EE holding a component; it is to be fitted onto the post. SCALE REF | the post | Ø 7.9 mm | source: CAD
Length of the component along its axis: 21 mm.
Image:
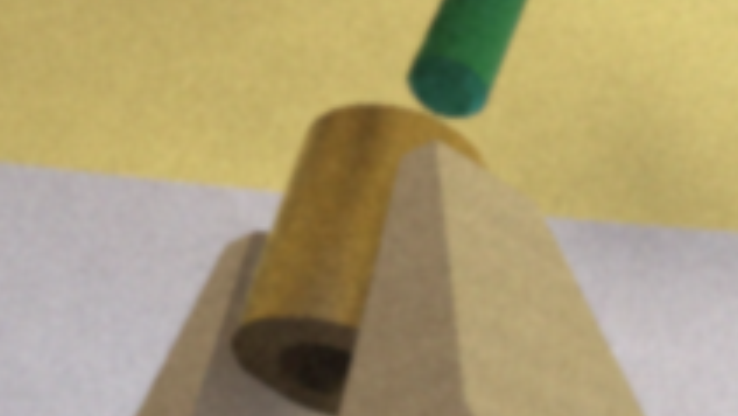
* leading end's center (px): (395, 164)
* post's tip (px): (443, 96)
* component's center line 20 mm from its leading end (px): (335, 365)
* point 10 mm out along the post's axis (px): (408, 176)
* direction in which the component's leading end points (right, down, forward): [0.26, -0.73, 0.63]
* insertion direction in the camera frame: [0.36, -0.67, 0.65]
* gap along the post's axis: 9.9 mm
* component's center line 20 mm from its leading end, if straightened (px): (310, 351)
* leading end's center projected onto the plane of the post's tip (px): (431, 85)
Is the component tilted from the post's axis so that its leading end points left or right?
left
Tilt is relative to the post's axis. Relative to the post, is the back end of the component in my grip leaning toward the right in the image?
Yes
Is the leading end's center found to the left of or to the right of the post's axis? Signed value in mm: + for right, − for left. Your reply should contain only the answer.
-1.4
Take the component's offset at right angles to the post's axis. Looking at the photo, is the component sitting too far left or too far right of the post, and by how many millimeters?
Too far left, 1.4 mm
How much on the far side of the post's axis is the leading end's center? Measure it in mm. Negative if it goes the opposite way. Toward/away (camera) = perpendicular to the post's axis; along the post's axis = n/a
-0.7
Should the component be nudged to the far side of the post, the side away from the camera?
Yes
